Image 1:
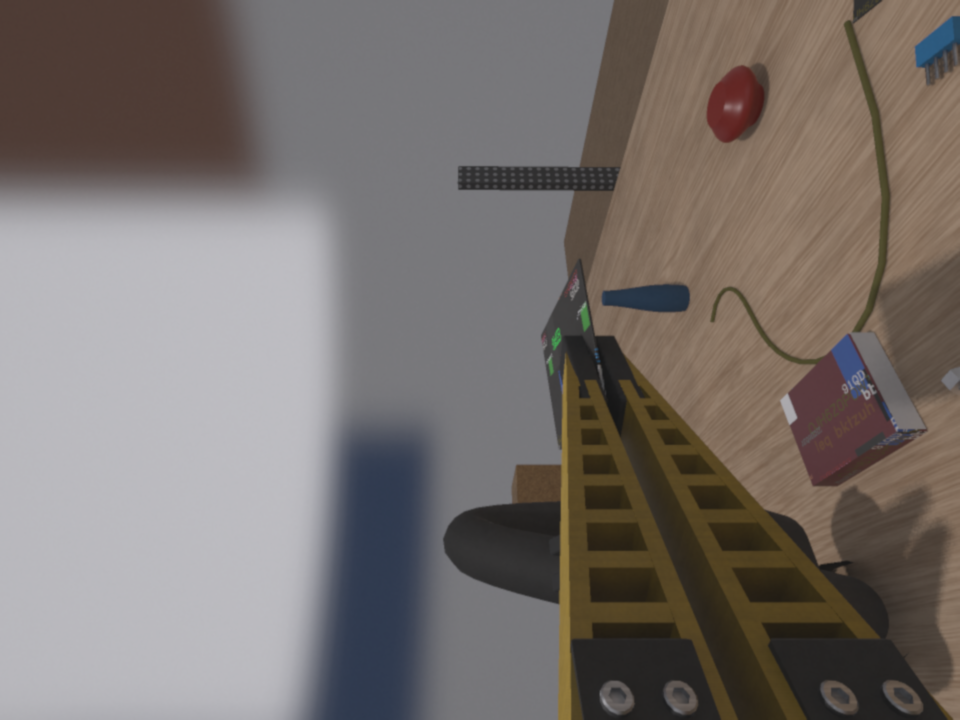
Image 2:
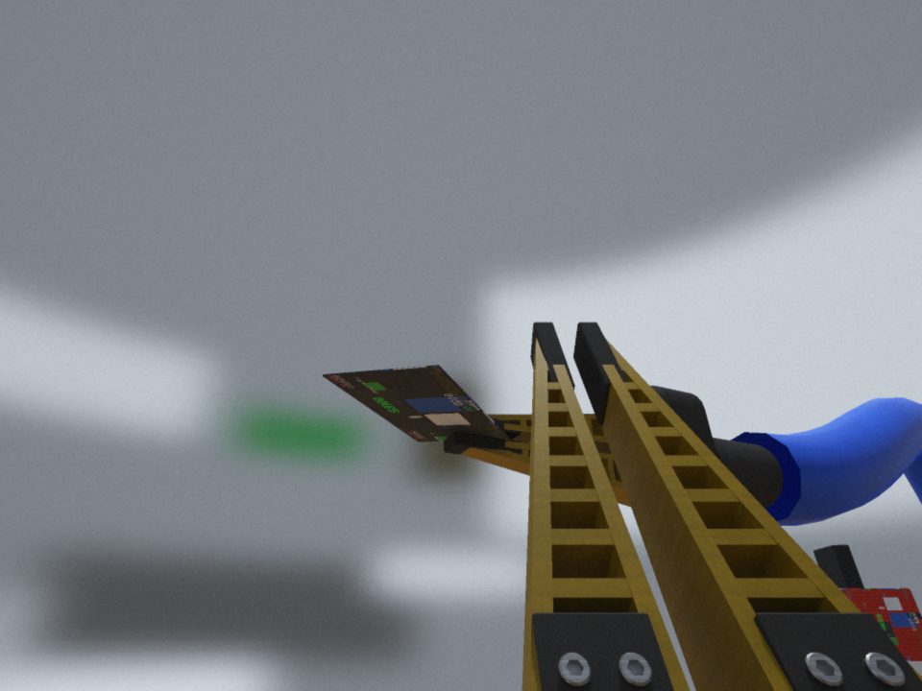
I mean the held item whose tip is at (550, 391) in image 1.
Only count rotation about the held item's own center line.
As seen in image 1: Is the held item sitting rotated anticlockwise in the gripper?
Yes
